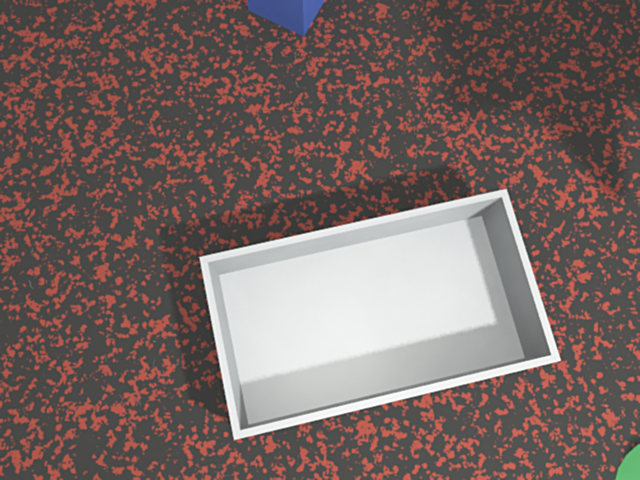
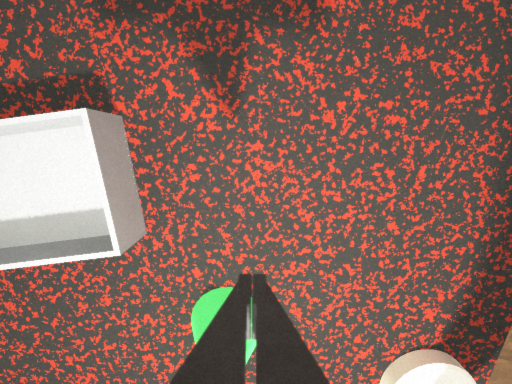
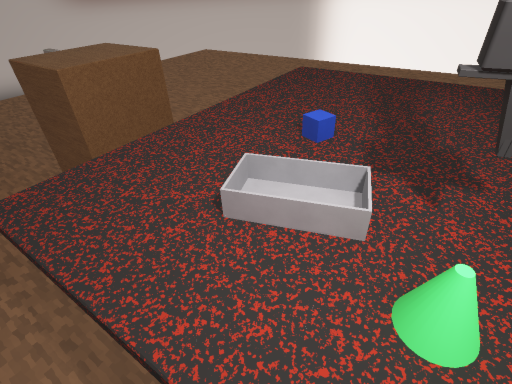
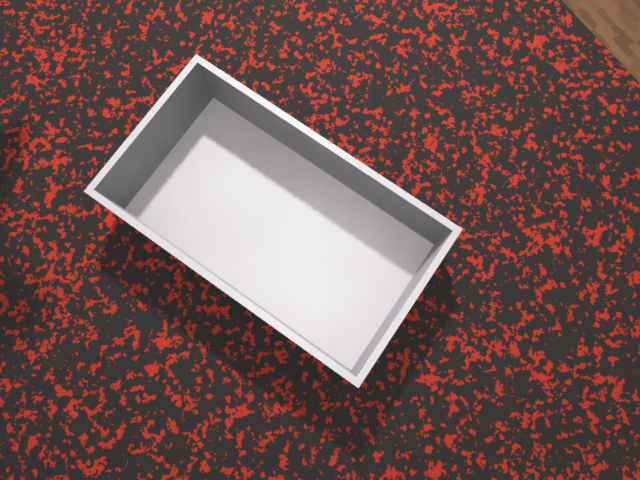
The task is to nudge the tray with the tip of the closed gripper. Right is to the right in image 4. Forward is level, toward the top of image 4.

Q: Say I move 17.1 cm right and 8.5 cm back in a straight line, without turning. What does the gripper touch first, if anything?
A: Nothing
